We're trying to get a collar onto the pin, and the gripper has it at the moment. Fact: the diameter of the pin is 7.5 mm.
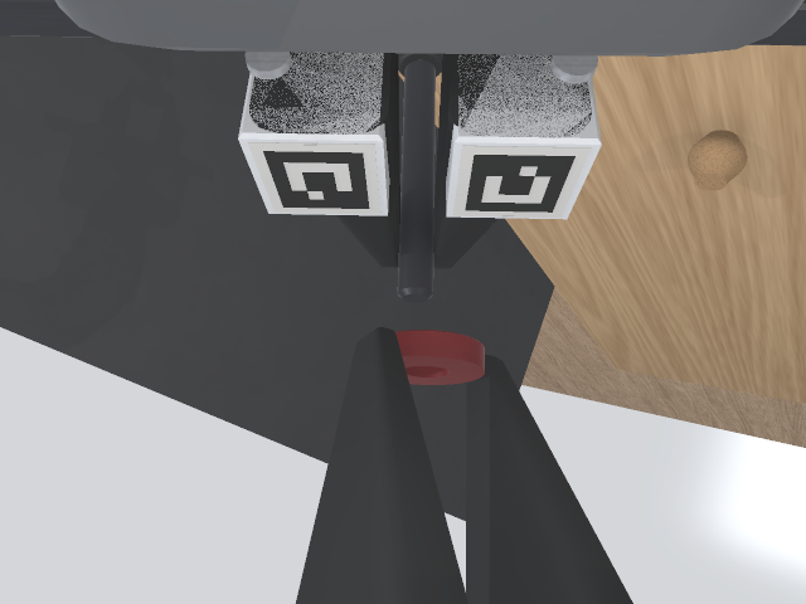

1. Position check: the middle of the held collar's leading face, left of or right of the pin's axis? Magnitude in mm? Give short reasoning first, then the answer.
Leading end at (426, 347), pin at (415, 298)
Gap along the axis ≈ 11.3 mm
Pushed straight on, it lands at (426, 293)
Its miss has a component of 11.6 px right
Scale that way ≈ 4.89 px/mm
Offset = 11.6 / 4.89 = 2.4 mm
So: Right, 2.4 mm
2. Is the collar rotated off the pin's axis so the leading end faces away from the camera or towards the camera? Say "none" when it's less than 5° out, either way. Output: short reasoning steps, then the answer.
Leading end at (426, 347)
10 mm back along its center line: (424, 398)
If it were straight, that would be at (425, 398)
The difference has a component of 0.1 px towards the camera
At about 1.01 px/mm, that's 0.1 / 1.01 = 0.1 mm
Its tail end leans asin(0.1 / 10) = 1° that way, so its leading end points away from the camera
So: none
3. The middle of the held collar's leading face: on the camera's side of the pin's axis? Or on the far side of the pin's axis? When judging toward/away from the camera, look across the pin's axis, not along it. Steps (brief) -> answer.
Leading end at (426, 347), pin at (415, 298)
Gap along the axis ≈ 11.3 mm
Pushed straight on, it lands at (426, 293)
Its miss has a component of 5.4 px towards the camera
Scale that way ≈ 1.74 px/mm
Offset = 5.4 / 1.74 = 3.1 mm
So: Camera's side
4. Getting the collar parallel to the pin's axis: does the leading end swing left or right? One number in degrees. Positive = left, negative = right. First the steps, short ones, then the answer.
Leading end at (426, 347)
10 mm back along its center line: (424, 398)
If it were straight, that would be at (425, 398)
The difference has a component of 0.6 px left
At about 5.29 px/mm, that's 0.6 / 5.29 = 0.1 mm
Its tail end leans asin(0.1 / 10) = 1° that way, so its leading end points right
So: 1
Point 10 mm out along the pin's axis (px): (414, 345)
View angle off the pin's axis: 69°
